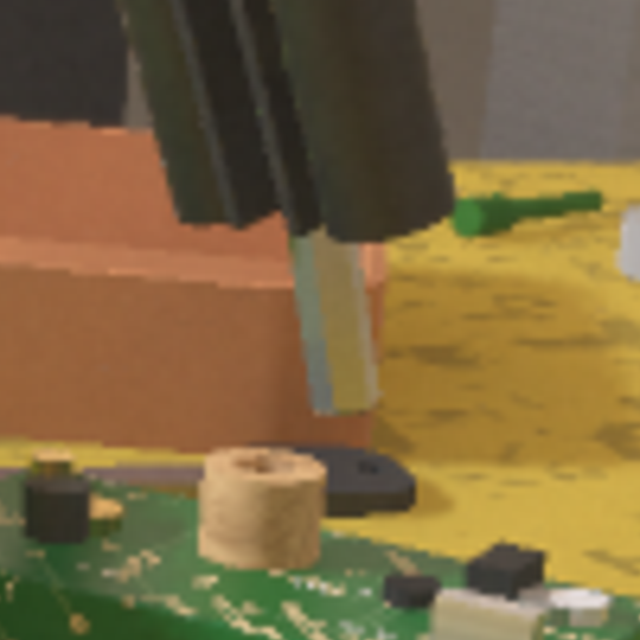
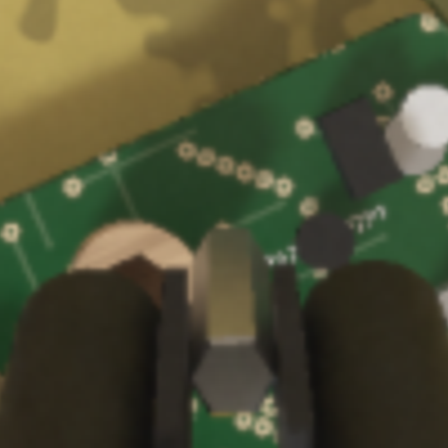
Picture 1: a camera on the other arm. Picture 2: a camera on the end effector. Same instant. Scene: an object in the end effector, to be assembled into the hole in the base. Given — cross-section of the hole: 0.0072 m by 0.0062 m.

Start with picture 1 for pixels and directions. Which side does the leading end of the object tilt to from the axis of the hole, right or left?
Right
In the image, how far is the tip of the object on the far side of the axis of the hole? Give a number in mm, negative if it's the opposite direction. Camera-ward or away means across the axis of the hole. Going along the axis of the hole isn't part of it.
-3.9
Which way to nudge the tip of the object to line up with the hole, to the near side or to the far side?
Far side
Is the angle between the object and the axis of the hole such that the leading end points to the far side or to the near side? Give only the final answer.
Far side
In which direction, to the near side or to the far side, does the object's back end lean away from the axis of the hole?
Near side
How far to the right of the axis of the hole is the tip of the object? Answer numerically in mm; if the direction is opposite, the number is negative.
7.5
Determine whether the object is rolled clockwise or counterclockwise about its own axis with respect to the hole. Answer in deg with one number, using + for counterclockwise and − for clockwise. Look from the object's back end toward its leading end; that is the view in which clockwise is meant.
-22.4
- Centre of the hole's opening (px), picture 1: [265, 465]
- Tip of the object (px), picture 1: [346, 407]
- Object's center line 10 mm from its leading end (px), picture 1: [333, 308]
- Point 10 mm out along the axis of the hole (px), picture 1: [273, 367]
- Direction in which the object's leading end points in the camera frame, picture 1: [0.14, 0.91, 0.39]
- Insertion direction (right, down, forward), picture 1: [-0.08, 0.93, 0.35]
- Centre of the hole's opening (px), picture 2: [136, 291]
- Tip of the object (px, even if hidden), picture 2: [229, 260]
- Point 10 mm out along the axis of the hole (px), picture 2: [143, 299]
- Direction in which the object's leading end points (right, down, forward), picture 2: [-0.02, -0.11, 0.99]
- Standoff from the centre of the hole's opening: 7.5 mm
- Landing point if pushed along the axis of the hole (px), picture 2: [220, 255]
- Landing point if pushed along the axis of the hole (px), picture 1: [340, 481]
